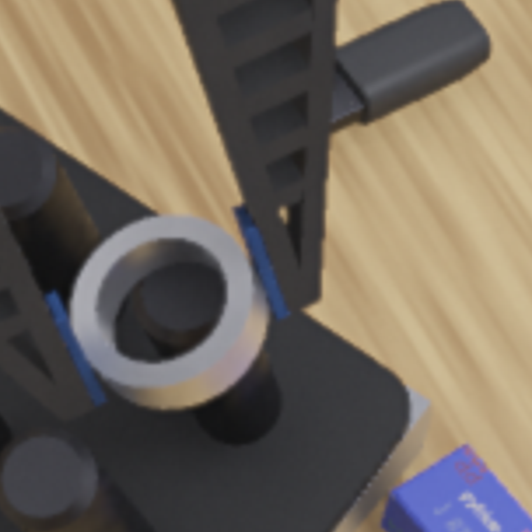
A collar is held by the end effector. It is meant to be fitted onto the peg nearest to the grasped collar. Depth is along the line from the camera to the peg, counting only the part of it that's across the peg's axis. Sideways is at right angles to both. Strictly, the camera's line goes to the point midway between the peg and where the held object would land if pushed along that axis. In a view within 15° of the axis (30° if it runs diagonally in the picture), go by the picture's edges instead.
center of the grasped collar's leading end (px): (177, 323)
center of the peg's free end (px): (182, 291)
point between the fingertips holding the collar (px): (185, 349)
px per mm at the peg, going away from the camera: 7.4
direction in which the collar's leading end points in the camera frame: [0.36, 0.40, 0.85]
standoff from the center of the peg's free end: 3.5 mm
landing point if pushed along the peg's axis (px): (181, 330)
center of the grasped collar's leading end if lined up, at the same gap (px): (178, 283)
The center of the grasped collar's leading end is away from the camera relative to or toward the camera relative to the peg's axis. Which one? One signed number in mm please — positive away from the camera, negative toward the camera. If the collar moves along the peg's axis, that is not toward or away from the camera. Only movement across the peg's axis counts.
-4.7
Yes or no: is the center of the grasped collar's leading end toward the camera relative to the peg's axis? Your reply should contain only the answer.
yes
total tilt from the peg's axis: 12°
